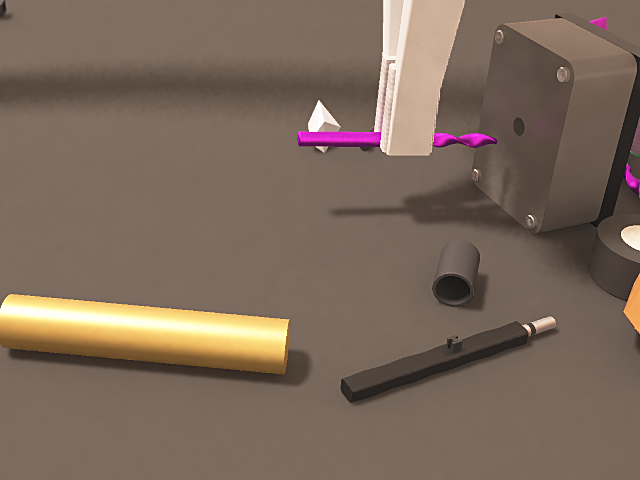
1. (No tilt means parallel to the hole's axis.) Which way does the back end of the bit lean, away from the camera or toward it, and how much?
Away from the camera, 12 degrees.
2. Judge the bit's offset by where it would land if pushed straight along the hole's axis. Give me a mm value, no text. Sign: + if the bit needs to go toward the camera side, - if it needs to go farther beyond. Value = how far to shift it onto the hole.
6
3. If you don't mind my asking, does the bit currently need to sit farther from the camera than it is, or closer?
closer
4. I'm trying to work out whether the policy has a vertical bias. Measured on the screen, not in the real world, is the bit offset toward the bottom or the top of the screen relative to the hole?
Bottom
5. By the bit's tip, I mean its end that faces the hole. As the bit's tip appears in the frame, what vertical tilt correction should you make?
Tip tilted up
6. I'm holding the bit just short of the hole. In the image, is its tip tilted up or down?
Down
